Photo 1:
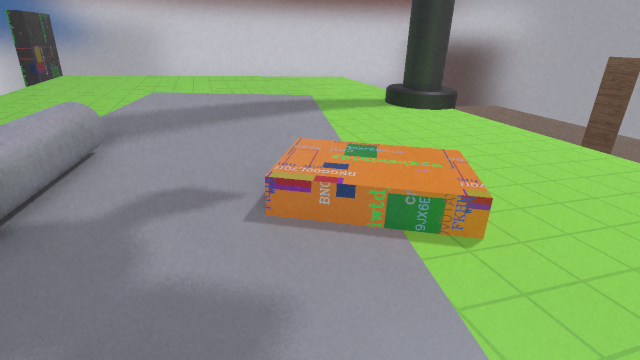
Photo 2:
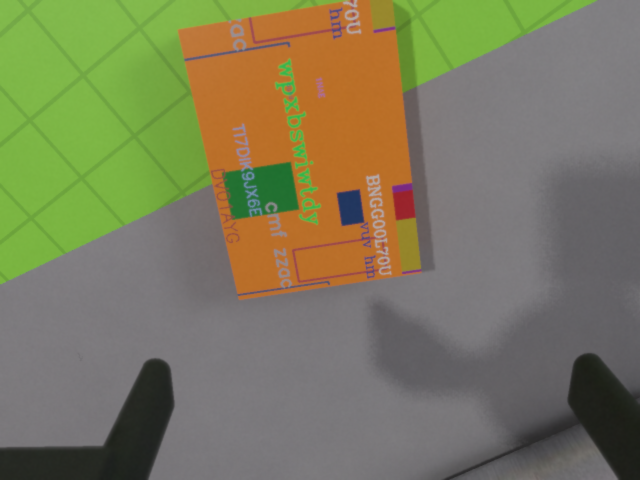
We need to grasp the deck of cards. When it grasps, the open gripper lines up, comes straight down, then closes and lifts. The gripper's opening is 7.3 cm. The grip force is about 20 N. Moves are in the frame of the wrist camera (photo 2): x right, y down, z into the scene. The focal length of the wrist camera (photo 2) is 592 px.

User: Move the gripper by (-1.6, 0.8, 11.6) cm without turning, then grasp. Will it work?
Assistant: No.

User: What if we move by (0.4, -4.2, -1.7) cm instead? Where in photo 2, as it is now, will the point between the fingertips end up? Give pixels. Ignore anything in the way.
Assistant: (407, 141)

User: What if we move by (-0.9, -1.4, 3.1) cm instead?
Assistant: (323, 292)

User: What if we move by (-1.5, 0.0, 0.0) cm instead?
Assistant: (290, 381)

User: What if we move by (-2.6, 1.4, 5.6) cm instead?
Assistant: (260, 385)

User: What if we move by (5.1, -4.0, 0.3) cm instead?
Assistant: (635, 167)

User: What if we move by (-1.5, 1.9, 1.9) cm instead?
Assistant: (295, 449)

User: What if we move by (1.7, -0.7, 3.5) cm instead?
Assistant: (427, 318)
